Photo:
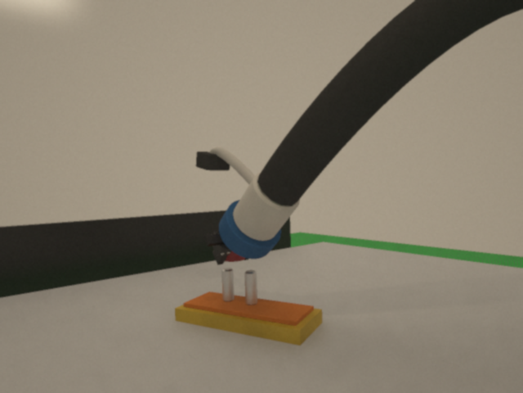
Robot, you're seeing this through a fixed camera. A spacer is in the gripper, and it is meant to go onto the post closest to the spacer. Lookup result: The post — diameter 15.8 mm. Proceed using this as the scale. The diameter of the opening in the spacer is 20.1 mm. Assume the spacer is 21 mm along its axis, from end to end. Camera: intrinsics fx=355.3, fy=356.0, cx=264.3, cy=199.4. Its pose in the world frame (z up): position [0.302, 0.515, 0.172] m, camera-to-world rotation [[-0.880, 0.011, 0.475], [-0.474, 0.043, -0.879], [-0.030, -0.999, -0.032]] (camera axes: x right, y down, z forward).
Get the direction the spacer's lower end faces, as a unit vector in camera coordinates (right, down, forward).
[0.01, 1.00, 0.06]
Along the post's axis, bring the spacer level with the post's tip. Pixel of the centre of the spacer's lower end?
[233, 267]
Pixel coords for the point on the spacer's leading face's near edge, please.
[232, 261]
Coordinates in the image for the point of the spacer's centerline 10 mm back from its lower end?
[232, 251]
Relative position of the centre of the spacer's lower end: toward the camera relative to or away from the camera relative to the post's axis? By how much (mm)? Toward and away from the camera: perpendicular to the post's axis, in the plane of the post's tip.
Can't tell exactly from this view: somewhere between 5.0 mm toward and 20.0 mm away. A closer look or another angle would help.
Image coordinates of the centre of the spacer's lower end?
[232, 259]
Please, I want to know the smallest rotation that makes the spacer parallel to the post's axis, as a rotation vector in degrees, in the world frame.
[1, 2, 0]
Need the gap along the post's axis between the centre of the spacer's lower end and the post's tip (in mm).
11.2 mm
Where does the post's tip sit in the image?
[227, 268]
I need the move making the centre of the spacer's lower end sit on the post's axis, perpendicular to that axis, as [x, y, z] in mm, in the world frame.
[1.7, 10.9, 0.0]
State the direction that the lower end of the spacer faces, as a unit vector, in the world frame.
[0.03, -0.01, -1.00]
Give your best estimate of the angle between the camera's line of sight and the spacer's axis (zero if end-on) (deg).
77 degrees
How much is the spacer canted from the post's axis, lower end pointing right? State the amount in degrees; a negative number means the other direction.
-1
